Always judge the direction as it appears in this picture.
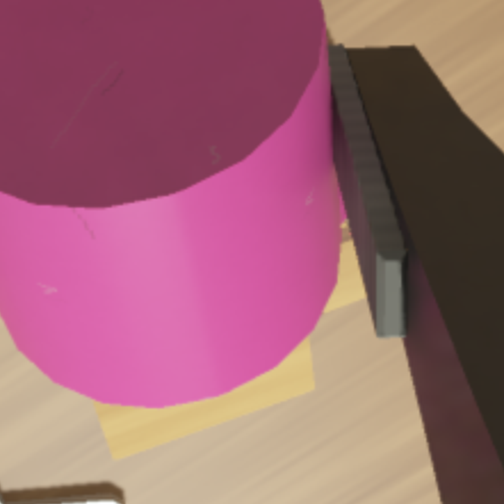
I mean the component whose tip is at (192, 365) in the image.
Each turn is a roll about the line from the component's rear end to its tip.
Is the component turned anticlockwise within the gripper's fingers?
Yes
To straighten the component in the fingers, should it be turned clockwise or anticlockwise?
Clockwise
